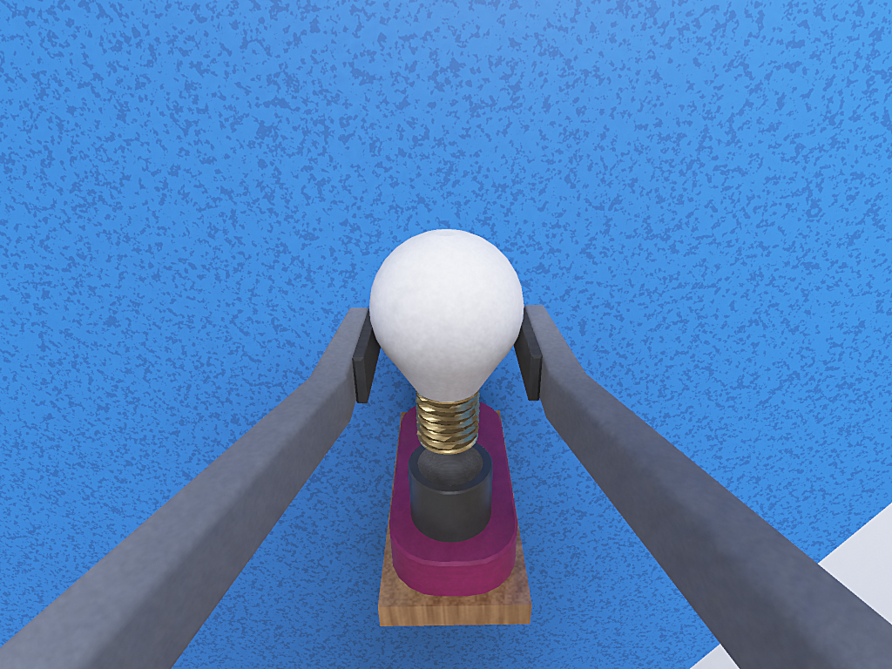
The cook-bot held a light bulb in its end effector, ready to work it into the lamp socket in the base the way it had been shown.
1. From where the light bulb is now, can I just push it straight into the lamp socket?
Yes. It's lined up and straight, so guide it straight in.
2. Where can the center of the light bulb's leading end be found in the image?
(447, 435)
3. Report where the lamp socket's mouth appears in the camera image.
(450, 462)
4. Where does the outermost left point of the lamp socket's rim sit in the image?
(417, 462)
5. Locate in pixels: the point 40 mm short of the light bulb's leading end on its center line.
(446, 267)
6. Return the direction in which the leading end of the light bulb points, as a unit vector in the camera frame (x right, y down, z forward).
[0.01, 0.89, 0.46]
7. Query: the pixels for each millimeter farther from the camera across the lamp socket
2.9
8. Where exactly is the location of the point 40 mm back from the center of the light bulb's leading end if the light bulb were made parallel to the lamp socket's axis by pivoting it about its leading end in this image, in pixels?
(445, 267)
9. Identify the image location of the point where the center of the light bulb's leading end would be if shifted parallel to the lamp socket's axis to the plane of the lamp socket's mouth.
(448, 462)
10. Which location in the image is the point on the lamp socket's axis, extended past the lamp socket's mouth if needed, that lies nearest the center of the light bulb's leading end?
(449, 435)
